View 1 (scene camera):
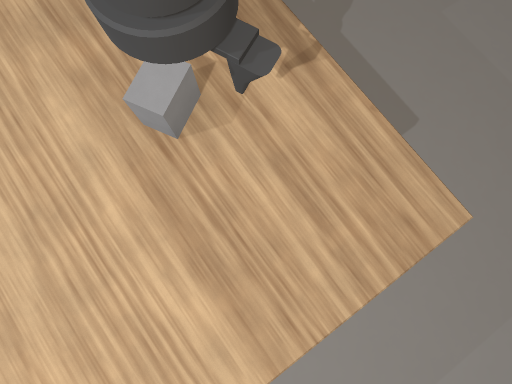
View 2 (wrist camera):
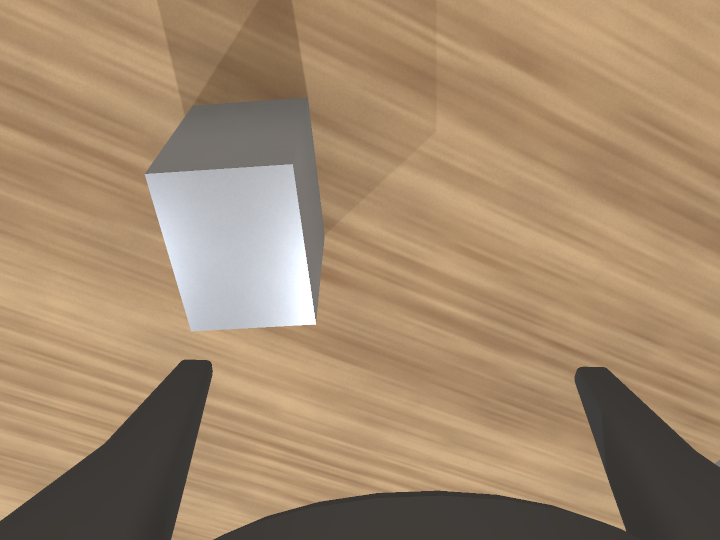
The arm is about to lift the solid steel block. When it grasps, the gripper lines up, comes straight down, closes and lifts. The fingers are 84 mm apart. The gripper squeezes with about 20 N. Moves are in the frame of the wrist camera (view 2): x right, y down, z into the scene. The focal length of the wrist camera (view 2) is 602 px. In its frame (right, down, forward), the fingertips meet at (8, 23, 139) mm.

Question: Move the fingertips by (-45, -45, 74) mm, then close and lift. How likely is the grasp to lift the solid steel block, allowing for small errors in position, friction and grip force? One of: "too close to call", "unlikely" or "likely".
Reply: likely

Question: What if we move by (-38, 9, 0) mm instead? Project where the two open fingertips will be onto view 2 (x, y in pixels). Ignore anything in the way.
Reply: (45, 406) and (410, 412)

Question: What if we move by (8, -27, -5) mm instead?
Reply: (243, 251) and (620, 258)
